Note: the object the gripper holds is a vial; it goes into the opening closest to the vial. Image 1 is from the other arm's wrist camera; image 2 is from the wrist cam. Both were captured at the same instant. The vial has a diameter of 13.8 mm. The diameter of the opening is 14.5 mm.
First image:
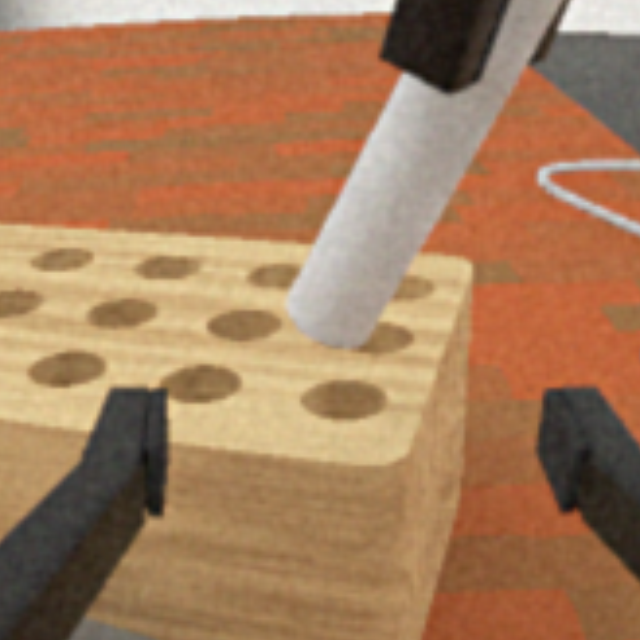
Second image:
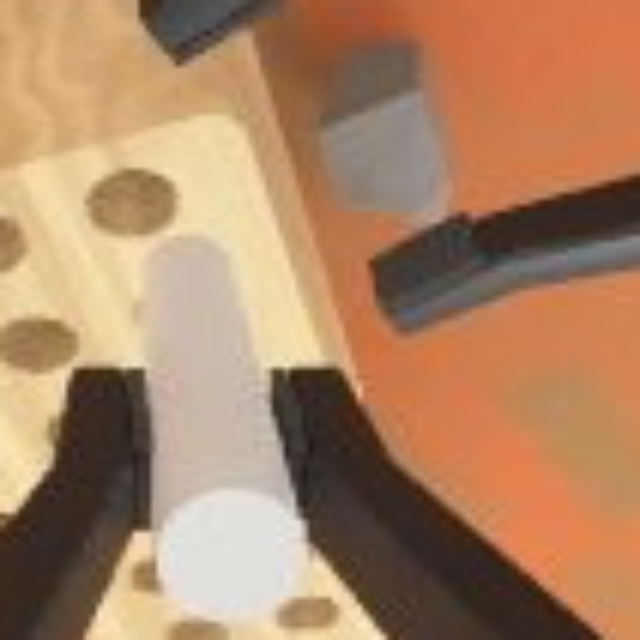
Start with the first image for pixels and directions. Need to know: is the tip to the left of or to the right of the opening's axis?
left
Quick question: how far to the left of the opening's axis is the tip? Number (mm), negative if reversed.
3.0
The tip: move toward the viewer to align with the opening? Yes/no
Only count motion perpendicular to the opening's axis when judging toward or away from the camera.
no
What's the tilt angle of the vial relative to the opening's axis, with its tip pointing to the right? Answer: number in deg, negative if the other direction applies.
-24
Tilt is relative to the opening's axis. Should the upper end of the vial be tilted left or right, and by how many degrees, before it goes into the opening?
Left, 24 degrees
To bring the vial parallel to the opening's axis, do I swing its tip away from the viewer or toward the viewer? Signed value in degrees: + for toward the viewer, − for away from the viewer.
14
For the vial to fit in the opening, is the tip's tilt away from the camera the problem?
Yes
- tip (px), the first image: (325, 321)
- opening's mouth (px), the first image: (344, 399)
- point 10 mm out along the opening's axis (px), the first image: (345, 345)
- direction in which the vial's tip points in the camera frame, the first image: [-0.35, 0.70, 0.62]
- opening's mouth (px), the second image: (132, 204)
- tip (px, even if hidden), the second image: (187, 277)
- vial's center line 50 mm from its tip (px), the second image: (208, 411)
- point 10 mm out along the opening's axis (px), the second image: (135, 249)
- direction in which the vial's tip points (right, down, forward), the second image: [0.04, -0.35, 0.94]
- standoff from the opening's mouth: 17.2 mm
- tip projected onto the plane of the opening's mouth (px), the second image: (180, 199)
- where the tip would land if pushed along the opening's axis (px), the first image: (326, 419)
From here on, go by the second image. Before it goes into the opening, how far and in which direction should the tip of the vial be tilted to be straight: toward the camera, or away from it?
27° toward the camera
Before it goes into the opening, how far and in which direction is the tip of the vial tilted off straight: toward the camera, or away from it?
27° away from the camera
